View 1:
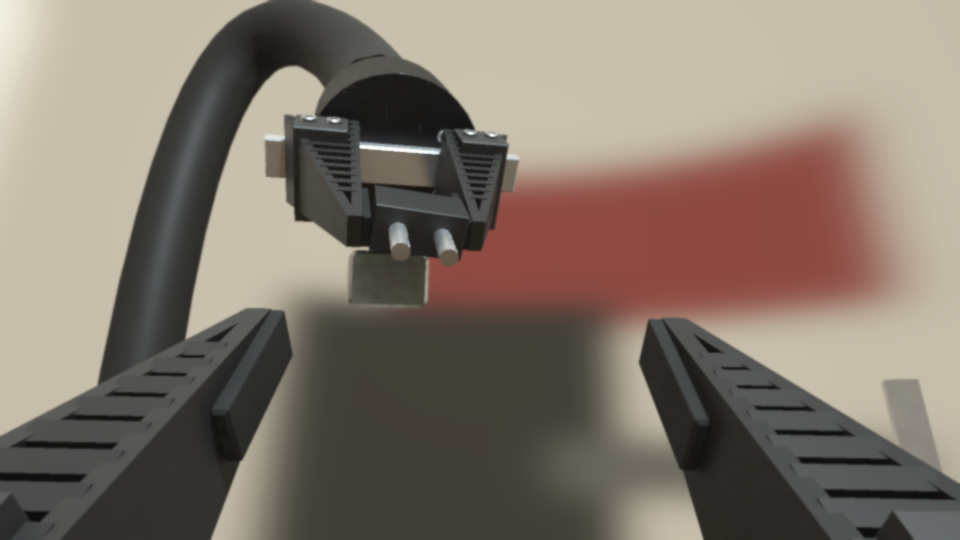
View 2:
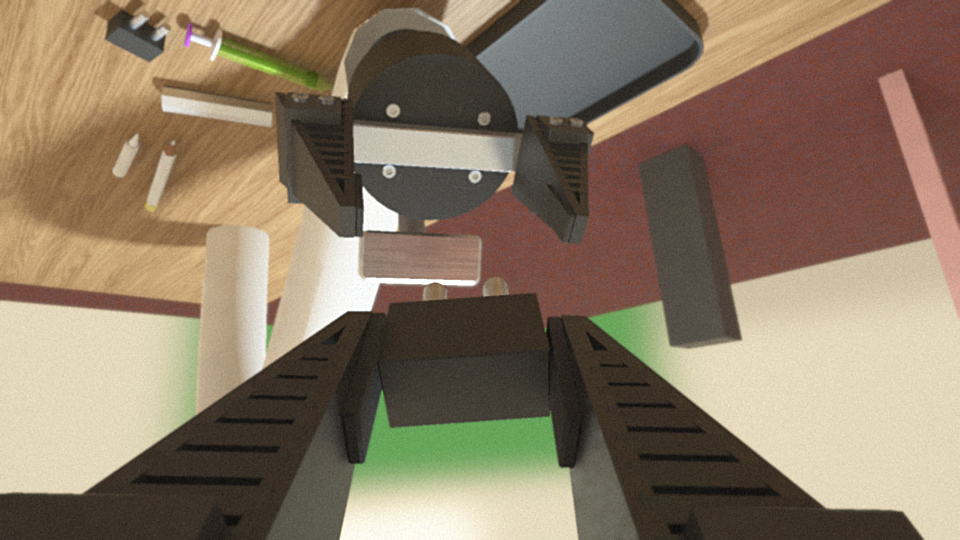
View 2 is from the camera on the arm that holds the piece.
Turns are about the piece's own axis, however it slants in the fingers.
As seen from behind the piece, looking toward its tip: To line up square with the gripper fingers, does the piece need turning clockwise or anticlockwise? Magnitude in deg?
clockwise, 5 deg

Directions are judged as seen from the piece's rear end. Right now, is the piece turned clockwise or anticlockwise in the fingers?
anticlockwise

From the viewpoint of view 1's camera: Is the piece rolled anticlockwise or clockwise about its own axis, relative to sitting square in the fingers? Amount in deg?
clockwise, 5 deg
